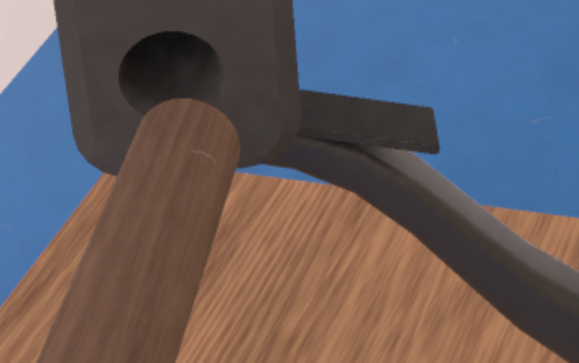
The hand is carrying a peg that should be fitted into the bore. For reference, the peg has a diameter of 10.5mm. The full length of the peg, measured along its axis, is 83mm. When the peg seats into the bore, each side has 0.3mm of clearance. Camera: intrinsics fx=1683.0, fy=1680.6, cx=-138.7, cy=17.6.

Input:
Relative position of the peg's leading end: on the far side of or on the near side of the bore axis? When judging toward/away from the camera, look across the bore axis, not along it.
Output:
Far side

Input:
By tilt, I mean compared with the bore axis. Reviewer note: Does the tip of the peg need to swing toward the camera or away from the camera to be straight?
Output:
The tip needs to swing 5° toward the camera.

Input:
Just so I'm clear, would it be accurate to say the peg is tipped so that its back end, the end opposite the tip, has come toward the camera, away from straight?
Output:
Yes

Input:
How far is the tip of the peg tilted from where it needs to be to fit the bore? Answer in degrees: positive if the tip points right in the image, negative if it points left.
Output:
+13°
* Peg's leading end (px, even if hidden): [189, 141]
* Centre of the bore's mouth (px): [170, 76]
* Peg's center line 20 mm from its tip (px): [151, 241]
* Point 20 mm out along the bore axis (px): [181, 178]
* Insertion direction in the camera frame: [0.11, -0.46, 0.88]
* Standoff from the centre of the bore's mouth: 10 mm
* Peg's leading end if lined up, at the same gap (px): [176, 124]
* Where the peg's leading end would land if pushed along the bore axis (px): [183, 93]
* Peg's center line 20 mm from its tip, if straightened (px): [203, 255]
